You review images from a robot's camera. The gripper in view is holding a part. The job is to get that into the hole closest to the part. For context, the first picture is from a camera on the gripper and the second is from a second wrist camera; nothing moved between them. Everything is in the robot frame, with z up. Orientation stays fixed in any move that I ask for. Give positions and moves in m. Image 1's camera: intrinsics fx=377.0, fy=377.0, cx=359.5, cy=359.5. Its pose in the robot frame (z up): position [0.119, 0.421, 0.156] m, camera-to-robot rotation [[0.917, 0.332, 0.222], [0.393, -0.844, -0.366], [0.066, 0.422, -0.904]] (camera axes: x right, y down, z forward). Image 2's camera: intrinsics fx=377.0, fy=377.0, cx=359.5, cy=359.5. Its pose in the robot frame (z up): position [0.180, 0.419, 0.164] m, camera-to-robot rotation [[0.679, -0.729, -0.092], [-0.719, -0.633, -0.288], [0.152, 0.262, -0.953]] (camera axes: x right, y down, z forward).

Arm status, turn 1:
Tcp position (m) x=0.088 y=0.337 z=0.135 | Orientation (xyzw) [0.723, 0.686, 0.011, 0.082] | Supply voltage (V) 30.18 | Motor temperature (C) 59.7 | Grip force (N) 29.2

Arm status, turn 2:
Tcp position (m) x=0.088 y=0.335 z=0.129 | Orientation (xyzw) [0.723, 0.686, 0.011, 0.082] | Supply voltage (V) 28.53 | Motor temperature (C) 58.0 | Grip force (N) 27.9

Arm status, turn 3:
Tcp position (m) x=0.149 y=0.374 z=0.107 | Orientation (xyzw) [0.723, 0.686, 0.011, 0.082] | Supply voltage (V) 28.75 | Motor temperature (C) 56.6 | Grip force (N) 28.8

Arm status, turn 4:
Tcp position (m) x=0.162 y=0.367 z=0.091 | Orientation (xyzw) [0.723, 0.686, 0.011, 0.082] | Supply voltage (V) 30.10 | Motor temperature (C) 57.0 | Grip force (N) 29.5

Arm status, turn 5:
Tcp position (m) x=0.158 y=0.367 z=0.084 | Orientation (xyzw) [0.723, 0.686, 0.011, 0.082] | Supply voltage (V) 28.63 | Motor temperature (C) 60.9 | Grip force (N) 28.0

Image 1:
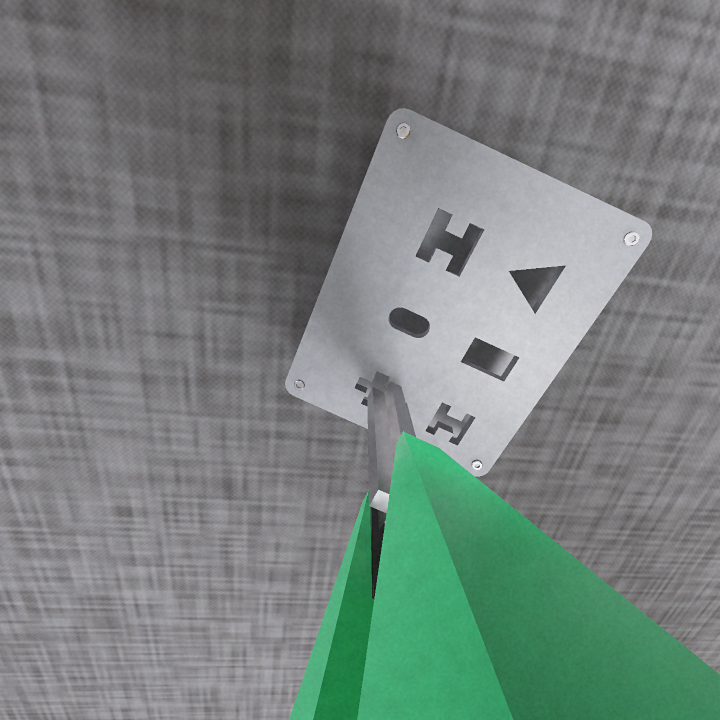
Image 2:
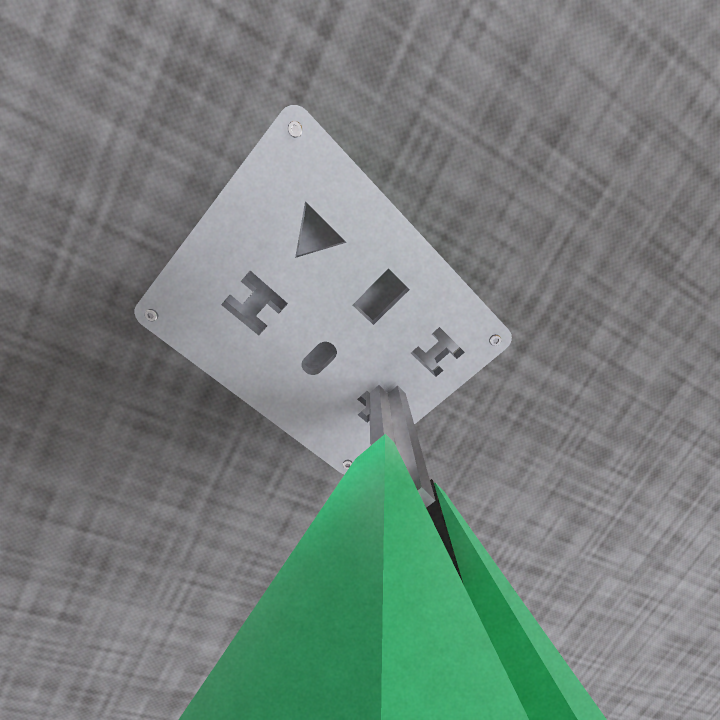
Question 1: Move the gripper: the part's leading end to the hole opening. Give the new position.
x=0.153 y=0.368 z=0.081
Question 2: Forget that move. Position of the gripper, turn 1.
x=0.088 y=0.337 z=0.135
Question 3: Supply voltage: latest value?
28.63 V
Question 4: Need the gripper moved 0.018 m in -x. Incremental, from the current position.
x=-0.018 y=0.000 z=0.000
